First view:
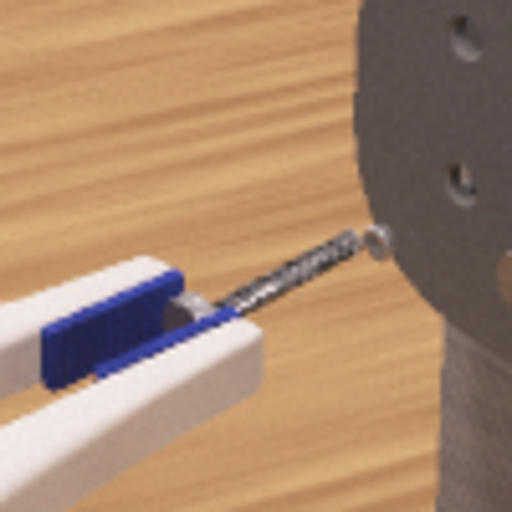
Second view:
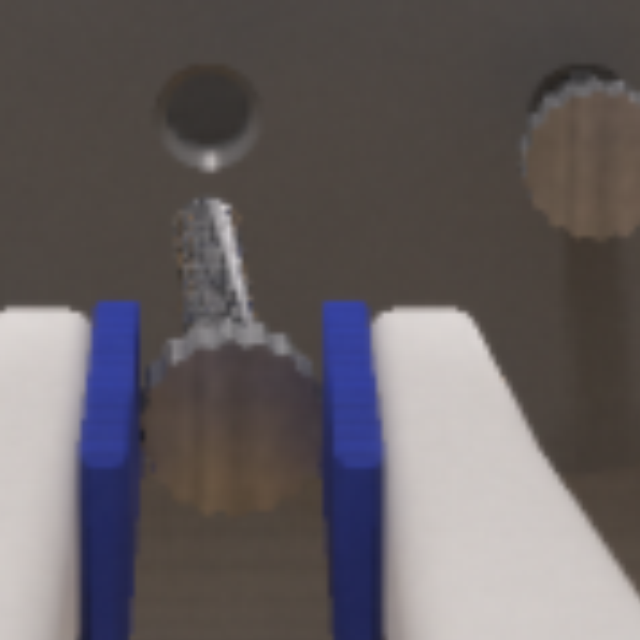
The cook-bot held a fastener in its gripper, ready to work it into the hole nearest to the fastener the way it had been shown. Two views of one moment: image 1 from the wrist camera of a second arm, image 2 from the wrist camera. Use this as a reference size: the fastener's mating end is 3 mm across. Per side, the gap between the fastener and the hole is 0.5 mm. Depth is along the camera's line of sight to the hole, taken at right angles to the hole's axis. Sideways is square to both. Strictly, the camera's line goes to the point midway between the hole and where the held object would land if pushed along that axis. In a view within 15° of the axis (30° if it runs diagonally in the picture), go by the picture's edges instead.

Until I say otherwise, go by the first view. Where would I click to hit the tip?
[354, 240]

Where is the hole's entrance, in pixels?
[459, 184]

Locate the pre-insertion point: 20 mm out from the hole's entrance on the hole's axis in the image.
[324, 245]

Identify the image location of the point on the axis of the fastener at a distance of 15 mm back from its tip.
[253, 296]

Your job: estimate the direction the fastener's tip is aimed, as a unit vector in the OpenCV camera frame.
[0.77, -0.27, 0.57]

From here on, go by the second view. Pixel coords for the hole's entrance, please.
[208, 116]

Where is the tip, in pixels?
[206, 227]

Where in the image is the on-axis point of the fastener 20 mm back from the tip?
[227, 385]

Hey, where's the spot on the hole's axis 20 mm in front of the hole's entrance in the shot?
[205, 231]

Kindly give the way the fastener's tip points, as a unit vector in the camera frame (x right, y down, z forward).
[-0.05, -0.25, 0.97]

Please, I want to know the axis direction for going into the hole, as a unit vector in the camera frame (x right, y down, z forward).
[0.00, -0.22, 0.98]

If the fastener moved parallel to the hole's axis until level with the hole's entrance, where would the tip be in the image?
[208, 137]

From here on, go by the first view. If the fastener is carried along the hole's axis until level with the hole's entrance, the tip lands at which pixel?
[458, 193]

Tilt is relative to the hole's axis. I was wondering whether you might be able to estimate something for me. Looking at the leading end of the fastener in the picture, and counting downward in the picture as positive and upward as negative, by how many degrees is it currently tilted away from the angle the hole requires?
-3°

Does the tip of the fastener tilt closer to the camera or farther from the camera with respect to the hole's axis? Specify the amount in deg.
farther, 1°

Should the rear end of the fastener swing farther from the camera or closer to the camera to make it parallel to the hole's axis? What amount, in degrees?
farther, 1°

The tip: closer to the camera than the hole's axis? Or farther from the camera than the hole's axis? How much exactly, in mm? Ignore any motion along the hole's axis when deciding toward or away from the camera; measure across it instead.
farther, 0.7 mm

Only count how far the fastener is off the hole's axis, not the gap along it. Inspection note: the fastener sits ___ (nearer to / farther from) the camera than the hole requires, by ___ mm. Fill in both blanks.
Farther from, 0.7 mm

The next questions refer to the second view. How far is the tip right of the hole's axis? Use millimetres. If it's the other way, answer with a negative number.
0.0

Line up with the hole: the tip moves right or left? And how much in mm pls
0.0 mm

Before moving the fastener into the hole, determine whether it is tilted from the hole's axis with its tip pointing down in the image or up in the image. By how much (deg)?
up, 2°

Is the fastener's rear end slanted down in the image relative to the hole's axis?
yes
